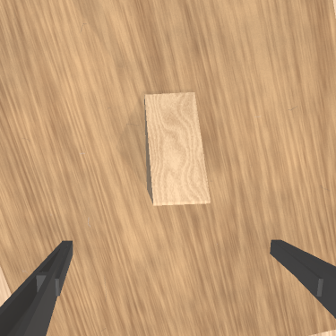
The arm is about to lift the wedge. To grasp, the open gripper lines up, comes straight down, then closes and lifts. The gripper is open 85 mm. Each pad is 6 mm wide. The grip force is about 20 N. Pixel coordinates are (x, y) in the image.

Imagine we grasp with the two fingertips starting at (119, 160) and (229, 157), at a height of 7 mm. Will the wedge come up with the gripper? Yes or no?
Yes
